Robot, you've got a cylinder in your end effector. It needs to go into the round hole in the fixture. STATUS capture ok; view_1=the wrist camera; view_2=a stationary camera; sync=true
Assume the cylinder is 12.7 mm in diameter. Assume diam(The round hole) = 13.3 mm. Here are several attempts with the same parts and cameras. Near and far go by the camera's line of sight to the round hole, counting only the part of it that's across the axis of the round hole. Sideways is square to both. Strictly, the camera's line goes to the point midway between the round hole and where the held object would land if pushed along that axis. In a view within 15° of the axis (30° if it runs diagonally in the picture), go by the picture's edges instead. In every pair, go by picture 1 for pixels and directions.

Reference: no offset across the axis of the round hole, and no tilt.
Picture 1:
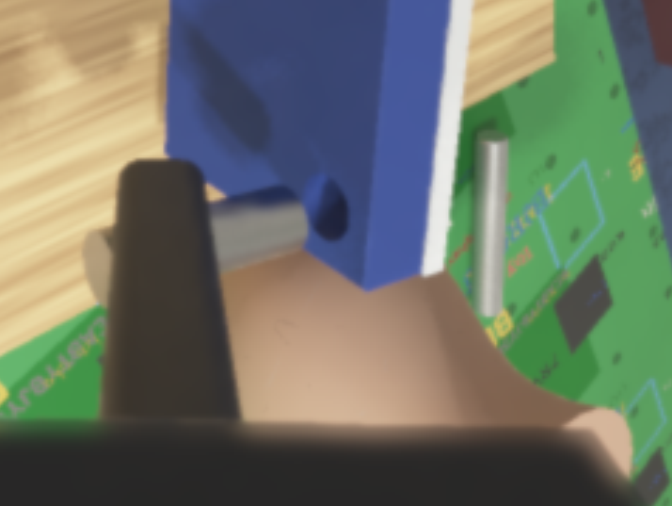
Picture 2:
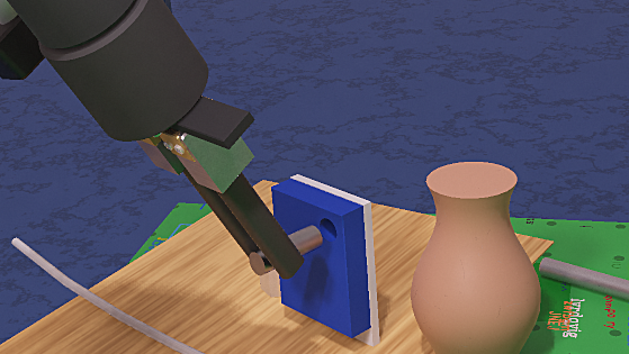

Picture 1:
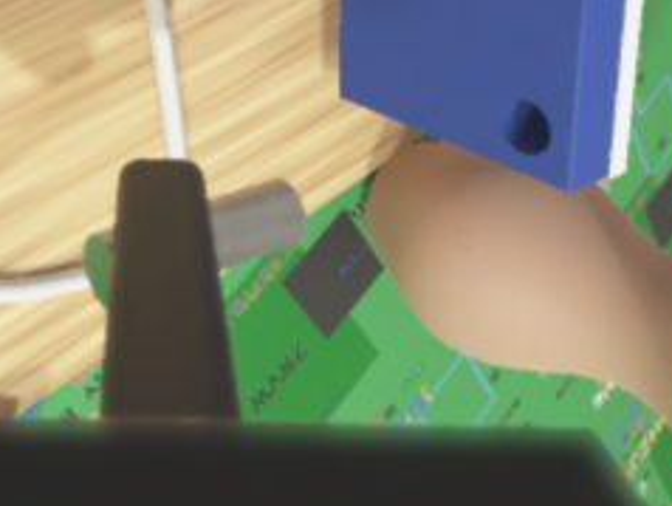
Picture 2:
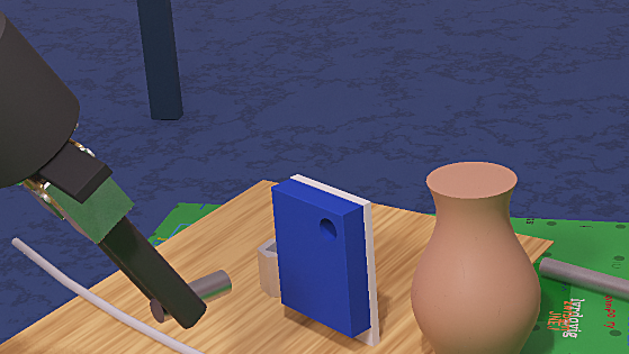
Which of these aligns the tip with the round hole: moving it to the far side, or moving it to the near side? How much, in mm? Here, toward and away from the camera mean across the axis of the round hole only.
Near side, 0.9 mm

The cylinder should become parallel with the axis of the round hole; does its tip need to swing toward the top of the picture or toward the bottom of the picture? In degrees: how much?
Up, 2°

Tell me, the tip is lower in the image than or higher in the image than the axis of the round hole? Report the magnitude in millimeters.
Higher, 2.1 mm
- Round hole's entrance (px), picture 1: (524, 127)
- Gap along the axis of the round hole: 69.9 mm

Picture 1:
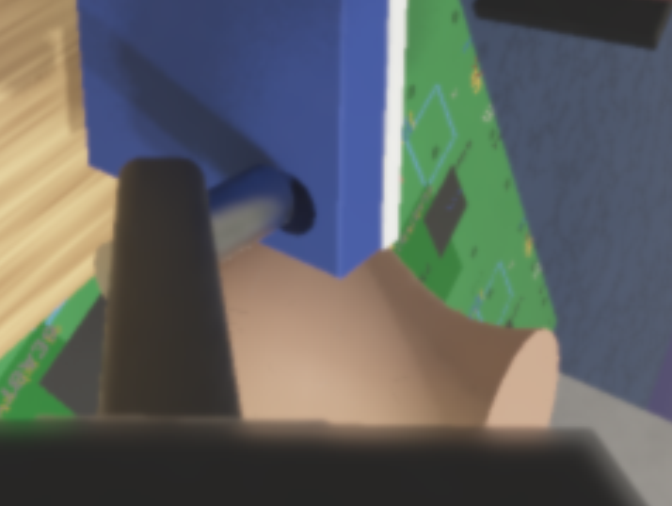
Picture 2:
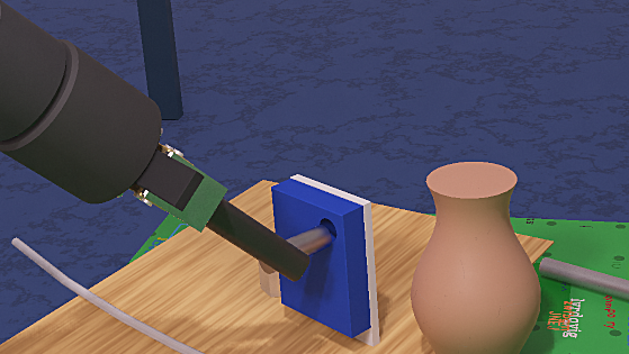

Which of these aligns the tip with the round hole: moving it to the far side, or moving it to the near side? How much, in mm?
Near side, 1.4 mm

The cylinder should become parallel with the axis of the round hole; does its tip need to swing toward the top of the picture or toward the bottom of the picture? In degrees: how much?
Up, 1°

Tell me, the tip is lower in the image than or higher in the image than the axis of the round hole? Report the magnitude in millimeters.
Higher, 3.2 mm
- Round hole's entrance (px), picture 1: (287, 203)
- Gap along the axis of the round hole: 2.1 mm
